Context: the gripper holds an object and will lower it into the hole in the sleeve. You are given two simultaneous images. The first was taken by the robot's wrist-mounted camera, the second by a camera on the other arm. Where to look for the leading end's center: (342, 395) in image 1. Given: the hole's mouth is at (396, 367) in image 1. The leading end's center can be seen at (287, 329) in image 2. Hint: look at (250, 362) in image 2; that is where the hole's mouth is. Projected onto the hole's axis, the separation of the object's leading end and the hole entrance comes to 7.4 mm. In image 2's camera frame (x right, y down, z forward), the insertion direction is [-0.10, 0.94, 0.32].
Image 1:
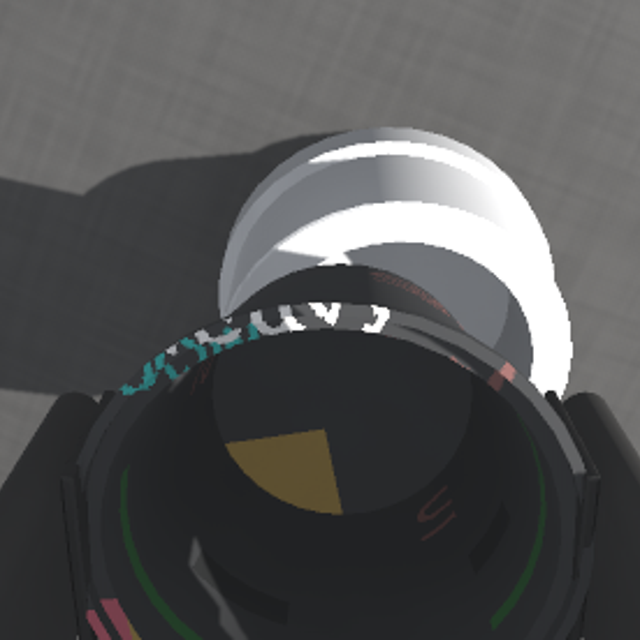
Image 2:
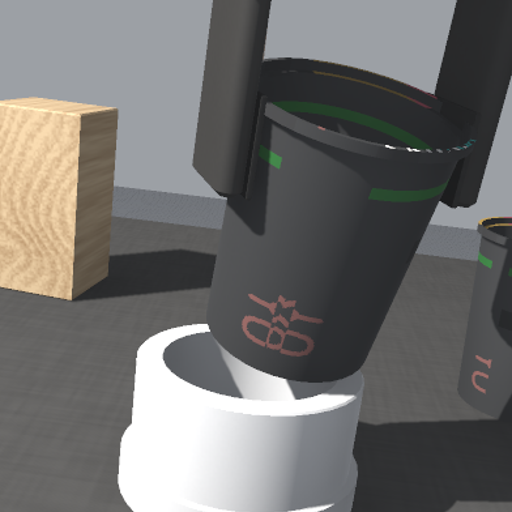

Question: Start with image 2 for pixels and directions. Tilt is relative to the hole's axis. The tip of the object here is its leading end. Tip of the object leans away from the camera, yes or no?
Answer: Yes

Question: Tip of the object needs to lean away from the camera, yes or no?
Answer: No

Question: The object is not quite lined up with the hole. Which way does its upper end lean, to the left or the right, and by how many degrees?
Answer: To the right, 8°

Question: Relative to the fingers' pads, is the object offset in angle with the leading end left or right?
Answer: left

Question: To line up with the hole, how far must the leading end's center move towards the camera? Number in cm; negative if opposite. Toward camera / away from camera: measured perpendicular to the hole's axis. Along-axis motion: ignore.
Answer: 0.3

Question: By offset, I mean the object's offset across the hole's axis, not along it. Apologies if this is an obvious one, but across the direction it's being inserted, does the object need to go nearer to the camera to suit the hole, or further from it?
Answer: nearer

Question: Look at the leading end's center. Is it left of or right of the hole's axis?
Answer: right
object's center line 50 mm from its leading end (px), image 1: (329, 547)
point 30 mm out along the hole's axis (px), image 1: (412, 493)
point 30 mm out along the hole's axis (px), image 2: (267, 226)
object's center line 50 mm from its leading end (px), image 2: (356, 109)
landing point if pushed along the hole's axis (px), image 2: (282, 361)
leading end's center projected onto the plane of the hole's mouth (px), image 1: (341, 368)

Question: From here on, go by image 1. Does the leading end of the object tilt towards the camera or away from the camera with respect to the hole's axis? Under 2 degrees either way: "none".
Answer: away

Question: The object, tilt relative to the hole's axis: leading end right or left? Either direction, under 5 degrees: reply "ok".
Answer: ok
